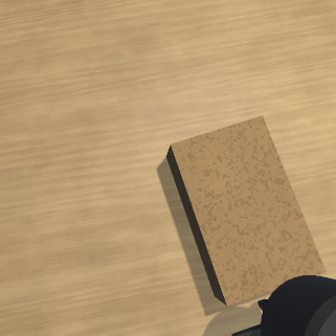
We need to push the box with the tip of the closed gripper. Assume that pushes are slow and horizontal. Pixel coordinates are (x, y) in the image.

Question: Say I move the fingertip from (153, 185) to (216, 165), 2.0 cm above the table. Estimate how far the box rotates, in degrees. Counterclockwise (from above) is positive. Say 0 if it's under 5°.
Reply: -24
